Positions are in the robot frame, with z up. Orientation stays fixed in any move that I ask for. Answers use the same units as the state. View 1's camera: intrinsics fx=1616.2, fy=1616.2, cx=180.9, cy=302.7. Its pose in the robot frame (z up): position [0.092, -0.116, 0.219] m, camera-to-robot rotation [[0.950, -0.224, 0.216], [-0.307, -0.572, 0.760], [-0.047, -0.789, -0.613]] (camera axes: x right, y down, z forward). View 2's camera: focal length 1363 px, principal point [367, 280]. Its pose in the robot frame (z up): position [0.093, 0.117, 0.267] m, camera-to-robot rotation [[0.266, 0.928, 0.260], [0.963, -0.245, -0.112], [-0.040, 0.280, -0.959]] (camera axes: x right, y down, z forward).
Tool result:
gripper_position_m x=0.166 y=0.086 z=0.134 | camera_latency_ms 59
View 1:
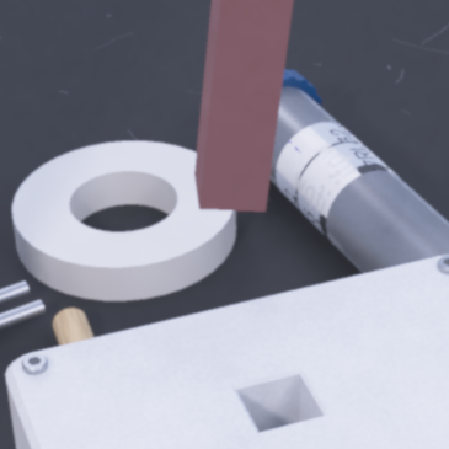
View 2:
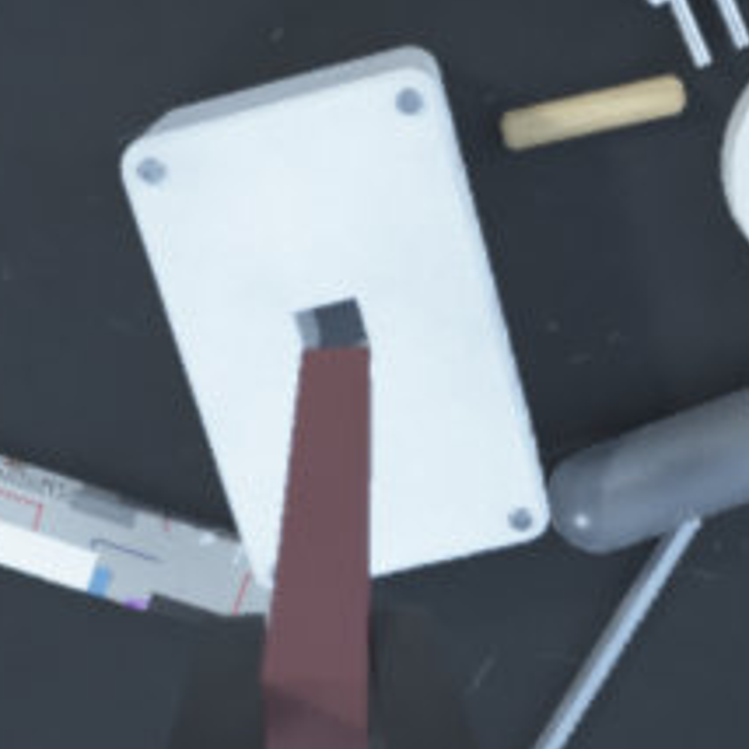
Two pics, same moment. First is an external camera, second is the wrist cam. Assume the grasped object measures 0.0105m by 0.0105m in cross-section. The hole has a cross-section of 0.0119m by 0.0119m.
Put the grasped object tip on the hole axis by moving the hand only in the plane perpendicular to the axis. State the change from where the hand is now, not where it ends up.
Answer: x=0.006 y=-0.005 z=0.000
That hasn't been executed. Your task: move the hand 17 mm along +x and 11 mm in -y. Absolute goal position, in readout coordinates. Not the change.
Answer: x=0.183 y=0.075 z=0.134
